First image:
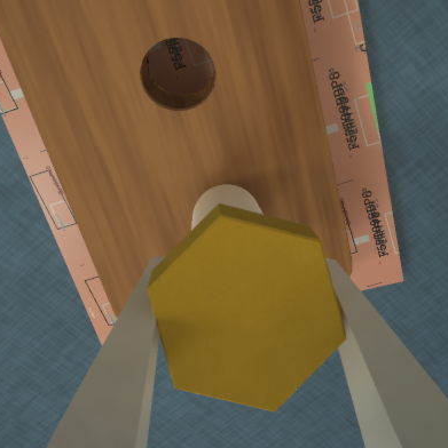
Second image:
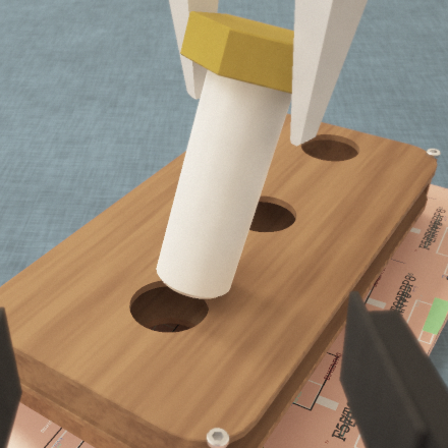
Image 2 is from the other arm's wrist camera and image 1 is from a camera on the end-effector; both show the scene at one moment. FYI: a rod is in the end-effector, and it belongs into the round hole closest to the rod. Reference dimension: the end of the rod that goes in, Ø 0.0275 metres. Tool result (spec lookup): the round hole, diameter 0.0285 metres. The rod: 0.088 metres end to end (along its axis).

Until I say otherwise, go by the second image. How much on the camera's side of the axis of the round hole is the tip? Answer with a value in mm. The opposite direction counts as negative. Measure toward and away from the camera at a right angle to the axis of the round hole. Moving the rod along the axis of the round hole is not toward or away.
-7
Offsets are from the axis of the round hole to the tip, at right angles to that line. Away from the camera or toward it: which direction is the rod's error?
Away from the camera.
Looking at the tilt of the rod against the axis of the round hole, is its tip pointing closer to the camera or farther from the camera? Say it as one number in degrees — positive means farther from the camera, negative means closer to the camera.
-11
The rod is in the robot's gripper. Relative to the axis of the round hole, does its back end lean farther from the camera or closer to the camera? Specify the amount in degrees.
farther, 11°
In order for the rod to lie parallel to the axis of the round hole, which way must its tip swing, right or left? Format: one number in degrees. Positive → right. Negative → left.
14
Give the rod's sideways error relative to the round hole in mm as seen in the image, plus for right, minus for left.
+8 mm
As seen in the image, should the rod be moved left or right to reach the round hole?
Left
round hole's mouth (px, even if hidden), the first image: (225, 233)
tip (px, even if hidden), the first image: (226, 217)
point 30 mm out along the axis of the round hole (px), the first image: (227, 279)
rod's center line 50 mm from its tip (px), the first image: (235, 258)
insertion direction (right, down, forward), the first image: [-0.02, -0.32, 0.95]
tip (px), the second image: (192, 281)
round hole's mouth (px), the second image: (169, 305)
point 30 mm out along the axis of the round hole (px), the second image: (168, 236)
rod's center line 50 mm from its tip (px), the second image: (230, 150)
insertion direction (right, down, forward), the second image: [0.02, 0.78, 0.62]
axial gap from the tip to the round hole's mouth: 5 mm
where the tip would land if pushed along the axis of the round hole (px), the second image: (192, 292)
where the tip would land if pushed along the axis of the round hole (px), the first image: (226, 210)
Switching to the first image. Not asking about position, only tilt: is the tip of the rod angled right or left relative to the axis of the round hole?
left
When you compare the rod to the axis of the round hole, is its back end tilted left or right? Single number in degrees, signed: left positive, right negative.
-2
